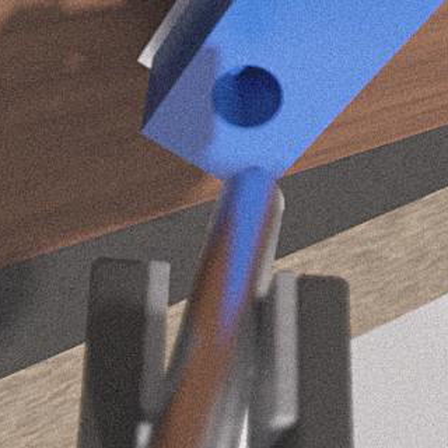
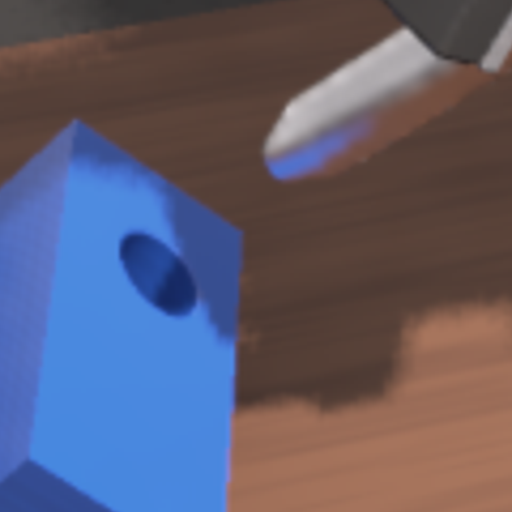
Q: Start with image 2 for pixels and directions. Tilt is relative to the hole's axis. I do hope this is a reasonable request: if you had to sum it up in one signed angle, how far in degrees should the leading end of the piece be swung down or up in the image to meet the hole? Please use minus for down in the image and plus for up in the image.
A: -7.9°
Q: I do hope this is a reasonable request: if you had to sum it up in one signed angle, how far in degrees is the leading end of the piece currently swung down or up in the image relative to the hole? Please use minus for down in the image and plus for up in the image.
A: +7.9°
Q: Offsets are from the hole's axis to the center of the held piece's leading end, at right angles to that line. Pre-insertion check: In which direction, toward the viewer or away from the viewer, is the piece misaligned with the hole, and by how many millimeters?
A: Toward the viewer, 1.2 mm
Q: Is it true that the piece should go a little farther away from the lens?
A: Yes
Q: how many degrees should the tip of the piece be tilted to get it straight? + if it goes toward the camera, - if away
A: -4.2°
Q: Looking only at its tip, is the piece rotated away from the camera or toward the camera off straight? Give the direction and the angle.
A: Toward the camera, 4.2°
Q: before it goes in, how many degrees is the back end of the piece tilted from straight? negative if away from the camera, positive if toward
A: -4.2°
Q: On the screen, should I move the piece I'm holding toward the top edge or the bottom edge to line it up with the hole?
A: bottom
